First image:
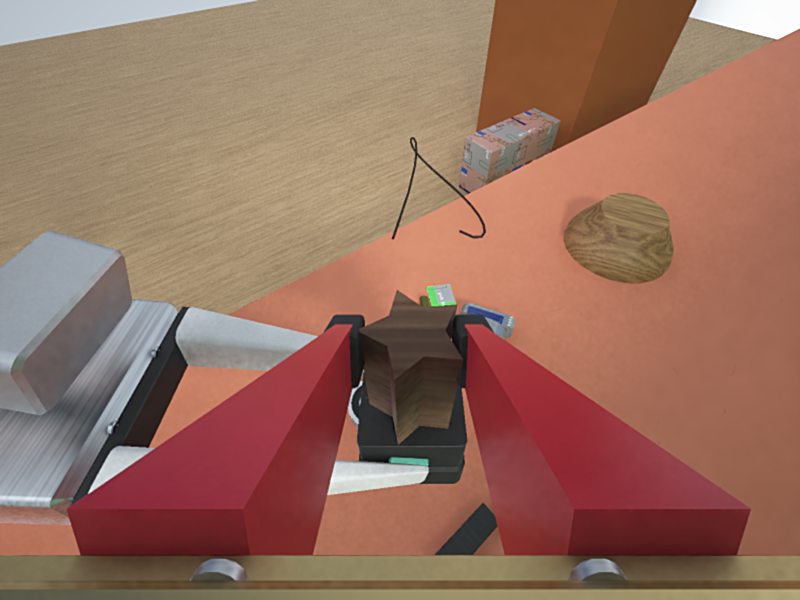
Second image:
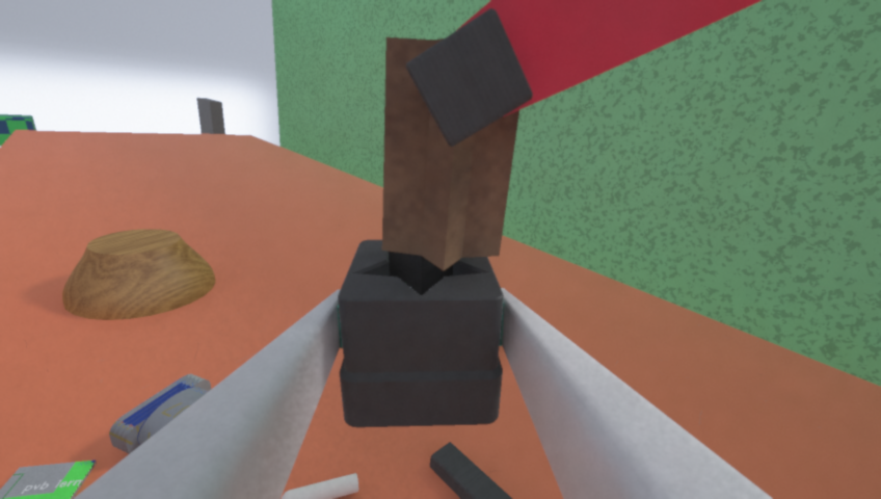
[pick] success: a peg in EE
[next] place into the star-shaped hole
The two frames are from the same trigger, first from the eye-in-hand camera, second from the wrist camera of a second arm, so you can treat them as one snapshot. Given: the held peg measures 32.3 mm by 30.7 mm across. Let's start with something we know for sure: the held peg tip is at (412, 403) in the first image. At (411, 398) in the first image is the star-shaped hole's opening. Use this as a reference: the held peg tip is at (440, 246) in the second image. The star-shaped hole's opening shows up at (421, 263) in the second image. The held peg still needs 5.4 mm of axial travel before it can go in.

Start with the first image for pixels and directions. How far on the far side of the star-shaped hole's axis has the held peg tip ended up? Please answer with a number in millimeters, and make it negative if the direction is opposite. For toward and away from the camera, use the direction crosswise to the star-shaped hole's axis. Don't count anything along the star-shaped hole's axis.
-5.5
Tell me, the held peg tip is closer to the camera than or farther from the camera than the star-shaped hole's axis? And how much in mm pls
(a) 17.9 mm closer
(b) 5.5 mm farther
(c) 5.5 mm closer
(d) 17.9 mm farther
c
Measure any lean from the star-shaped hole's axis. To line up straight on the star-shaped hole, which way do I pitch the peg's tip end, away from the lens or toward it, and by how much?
Toward the lens, 3°
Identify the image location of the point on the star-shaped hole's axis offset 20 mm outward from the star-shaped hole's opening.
(412, 372)
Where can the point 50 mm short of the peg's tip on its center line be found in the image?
(413, 331)
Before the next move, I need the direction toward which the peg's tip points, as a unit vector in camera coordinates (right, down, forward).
[0.00, 0.64, 0.77]
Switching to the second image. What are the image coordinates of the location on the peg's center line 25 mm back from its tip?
(447, 157)
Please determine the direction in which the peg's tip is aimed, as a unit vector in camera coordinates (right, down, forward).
[-0.07, 0.92, 0.38]
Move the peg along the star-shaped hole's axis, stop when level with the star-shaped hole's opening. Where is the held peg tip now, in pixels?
(440, 263)
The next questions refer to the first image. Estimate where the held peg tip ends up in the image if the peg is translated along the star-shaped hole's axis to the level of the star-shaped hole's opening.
(411, 410)
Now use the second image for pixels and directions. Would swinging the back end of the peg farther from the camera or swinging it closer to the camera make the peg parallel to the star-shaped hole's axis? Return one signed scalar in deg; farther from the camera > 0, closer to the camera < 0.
0
